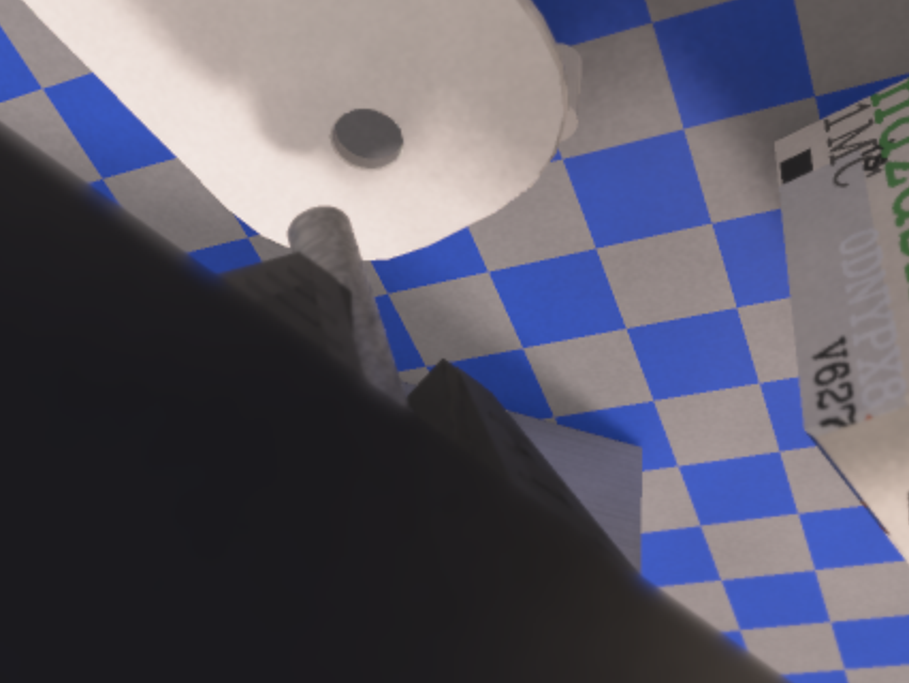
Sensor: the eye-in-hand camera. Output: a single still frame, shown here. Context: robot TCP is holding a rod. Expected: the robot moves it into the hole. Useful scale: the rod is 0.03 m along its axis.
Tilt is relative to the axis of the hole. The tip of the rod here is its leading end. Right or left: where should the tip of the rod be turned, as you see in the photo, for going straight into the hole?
right
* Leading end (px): (319, 230)
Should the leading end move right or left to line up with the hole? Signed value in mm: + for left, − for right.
-2.3
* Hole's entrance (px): (367, 140)
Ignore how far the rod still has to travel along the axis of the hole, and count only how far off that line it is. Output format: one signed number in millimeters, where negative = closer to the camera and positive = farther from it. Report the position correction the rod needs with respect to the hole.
-4.1
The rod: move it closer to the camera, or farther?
Closer
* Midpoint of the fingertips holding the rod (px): (369, 355)
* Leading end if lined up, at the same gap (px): (350, 205)
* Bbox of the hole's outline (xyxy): [332, 110, 402, 169]
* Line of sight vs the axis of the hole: 37 degrees
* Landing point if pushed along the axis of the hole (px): (337, 165)
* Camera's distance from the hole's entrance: 13.3 cm
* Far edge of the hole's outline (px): (359, 168)
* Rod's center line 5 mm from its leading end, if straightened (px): (309, 263)
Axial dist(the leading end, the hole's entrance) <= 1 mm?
No
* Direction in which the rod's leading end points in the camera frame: [-0.20, -0.75, 0.63]
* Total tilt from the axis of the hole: 22 degrees
